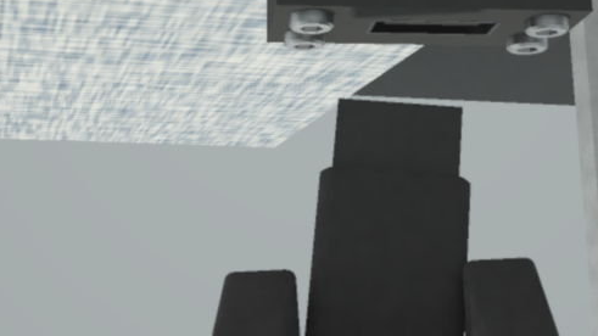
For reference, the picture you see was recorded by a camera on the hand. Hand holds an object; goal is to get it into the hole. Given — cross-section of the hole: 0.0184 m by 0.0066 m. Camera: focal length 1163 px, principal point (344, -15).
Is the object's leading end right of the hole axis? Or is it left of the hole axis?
left
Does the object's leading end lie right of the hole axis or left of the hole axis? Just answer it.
left
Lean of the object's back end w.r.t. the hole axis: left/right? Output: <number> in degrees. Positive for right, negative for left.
-5.5
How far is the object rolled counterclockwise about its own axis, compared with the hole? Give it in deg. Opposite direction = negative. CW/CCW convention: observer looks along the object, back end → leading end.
+9.4
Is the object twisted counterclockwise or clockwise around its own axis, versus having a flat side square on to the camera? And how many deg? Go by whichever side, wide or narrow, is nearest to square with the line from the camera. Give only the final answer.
counterclockwise, 0.4 deg
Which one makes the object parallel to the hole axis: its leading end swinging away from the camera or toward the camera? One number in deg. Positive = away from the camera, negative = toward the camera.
-5.4
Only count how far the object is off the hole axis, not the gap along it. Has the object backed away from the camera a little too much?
No
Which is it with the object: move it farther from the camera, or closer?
Move it farther from the camera, 2 mm.
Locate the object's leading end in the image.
(400, 108)
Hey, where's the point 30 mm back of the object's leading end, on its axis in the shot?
(385, 316)
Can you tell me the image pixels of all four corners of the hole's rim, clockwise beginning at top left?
(376, 20), (496, 23), (486, 34), (369, 32)
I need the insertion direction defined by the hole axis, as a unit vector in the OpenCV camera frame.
[-0.02, -0.95, 0.30]
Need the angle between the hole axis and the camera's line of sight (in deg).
74.9 deg
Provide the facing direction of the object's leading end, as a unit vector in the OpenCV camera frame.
[0.08, -0.92, 0.38]
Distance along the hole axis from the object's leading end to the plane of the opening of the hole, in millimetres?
13 mm
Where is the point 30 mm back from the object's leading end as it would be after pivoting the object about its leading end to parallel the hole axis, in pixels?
(406, 318)
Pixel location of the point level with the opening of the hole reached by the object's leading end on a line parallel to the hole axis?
(397, 26)
